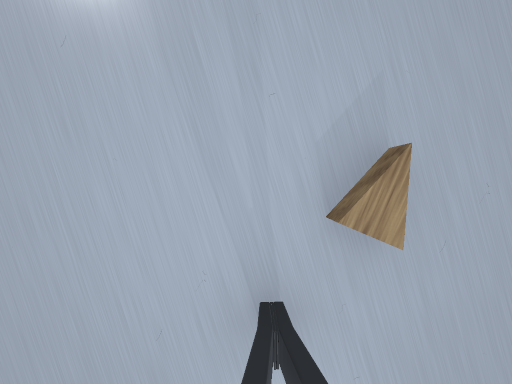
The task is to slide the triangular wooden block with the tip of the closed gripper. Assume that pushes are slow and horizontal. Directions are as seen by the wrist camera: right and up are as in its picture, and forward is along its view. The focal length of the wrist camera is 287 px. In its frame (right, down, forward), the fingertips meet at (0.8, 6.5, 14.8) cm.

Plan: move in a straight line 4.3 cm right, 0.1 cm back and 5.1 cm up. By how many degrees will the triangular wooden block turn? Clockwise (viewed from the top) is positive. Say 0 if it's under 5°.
0

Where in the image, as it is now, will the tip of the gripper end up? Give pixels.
(356, 220)
